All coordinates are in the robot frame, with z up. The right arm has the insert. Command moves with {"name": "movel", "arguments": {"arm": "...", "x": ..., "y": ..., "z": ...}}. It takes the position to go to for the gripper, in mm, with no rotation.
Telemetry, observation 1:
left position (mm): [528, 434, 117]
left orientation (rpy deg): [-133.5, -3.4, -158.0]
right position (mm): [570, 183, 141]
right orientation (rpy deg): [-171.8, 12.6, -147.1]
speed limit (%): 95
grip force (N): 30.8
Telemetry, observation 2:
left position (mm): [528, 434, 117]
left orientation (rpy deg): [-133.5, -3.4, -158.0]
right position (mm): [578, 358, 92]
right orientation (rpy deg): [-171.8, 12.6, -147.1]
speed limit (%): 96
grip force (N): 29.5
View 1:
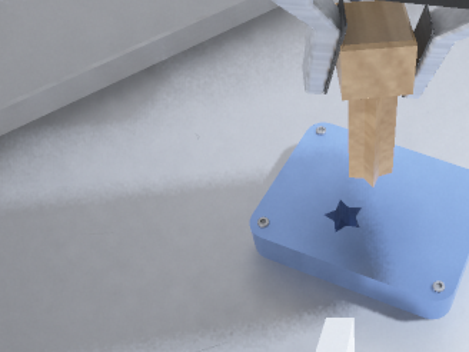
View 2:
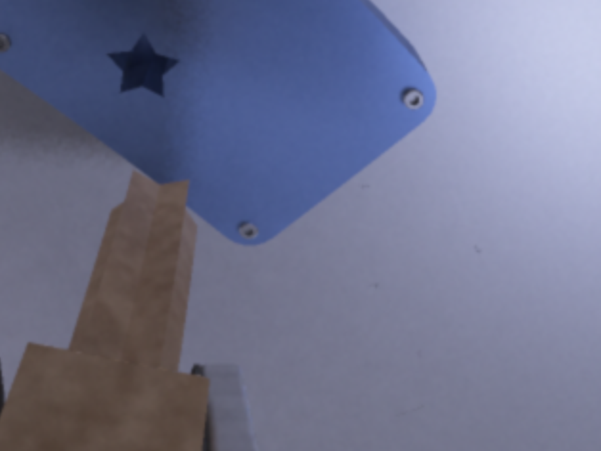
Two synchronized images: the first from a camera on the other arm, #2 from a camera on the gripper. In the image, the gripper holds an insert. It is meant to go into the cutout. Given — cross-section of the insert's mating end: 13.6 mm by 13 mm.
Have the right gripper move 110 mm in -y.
{"name": "movel", "arguments": {"arm": "right", "x": 578, "y": 248, "z": 92}}
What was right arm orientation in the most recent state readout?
[-171.8, 12.6, -147.1]
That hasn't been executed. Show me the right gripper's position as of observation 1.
[570, 183, 141]
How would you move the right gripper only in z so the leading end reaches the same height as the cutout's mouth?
{"name": "movel", "arguments": {"arm": "right", "x": 578, "y": 358, "z": 58}}
